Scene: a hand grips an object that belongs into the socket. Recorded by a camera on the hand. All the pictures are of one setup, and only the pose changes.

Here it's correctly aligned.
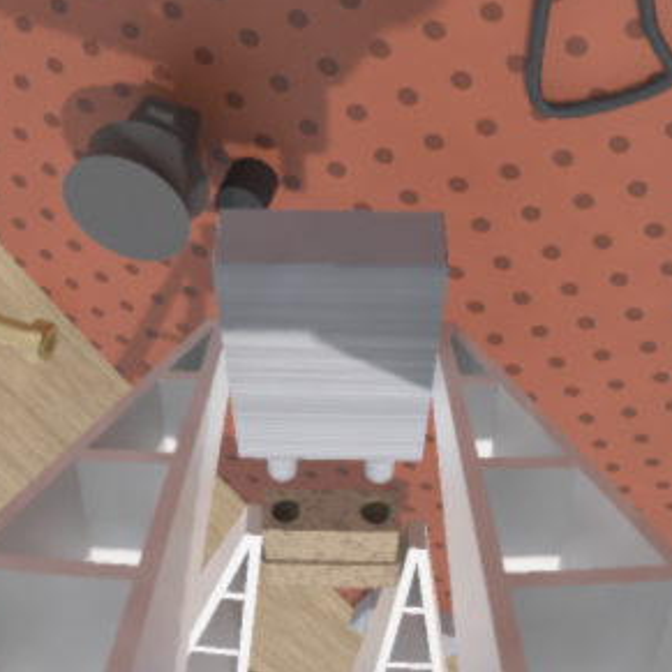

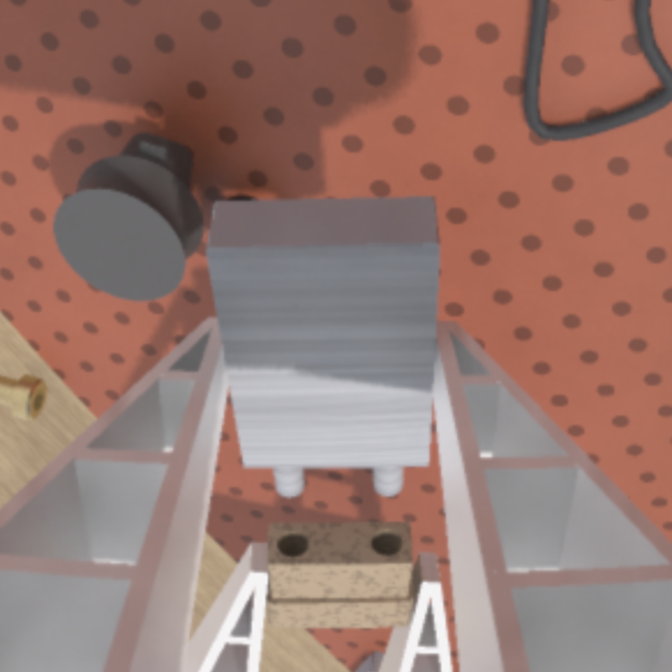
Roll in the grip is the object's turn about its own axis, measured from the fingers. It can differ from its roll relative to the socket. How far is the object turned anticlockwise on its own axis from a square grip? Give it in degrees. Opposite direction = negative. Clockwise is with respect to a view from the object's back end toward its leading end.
0

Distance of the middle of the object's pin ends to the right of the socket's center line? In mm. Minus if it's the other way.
-0.3

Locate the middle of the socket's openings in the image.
[339, 543]

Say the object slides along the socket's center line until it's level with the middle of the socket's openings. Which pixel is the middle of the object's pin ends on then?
[338, 522]

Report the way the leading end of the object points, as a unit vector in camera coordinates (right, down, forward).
[0.05, 0.76, 0.65]

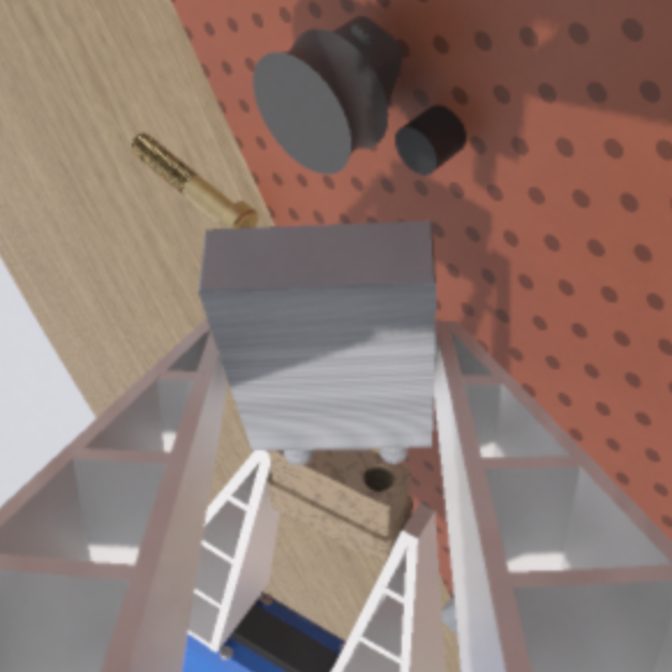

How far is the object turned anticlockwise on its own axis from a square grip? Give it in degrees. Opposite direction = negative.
0

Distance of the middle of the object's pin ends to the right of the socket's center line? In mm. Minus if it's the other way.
1.9

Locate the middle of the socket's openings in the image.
[338, 458]

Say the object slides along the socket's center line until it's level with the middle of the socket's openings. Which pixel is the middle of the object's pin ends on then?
[346, 469]

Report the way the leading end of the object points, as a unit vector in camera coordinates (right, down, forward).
[0.09, 0.60, 0.80]
